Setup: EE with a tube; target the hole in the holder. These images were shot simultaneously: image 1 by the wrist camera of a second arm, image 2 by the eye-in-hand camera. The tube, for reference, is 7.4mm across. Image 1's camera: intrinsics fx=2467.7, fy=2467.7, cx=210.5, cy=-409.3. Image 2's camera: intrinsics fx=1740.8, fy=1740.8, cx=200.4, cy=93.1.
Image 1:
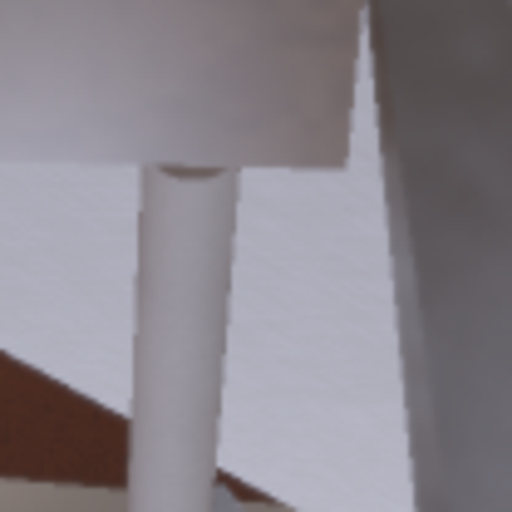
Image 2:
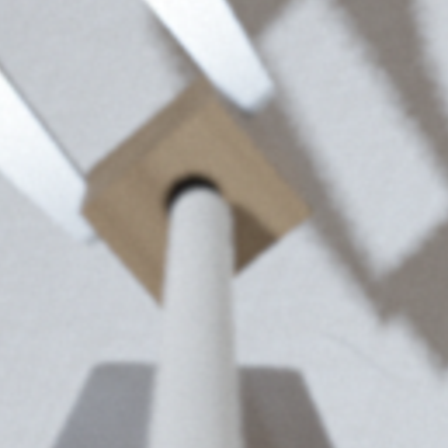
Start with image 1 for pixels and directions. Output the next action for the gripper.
Shift the tube 1 mm to the left and 1 mm toward the viewer. Then slide it straight in.
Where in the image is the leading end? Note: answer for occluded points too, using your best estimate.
(192, 139)
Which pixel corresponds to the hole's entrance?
(186, 64)
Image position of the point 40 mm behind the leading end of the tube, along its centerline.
(174, 439)
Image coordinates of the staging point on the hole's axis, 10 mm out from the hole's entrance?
(183, 151)
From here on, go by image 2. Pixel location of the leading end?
(201, 219)
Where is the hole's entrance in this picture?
(194, 203)
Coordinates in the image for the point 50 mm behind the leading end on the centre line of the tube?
(198, 337)
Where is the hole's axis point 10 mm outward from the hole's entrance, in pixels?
(195, 220)
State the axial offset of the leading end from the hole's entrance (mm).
9 mm
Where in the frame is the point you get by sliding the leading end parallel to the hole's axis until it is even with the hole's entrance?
(200, 203)
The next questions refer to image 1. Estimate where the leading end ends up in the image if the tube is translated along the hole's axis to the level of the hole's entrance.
(194, 58)
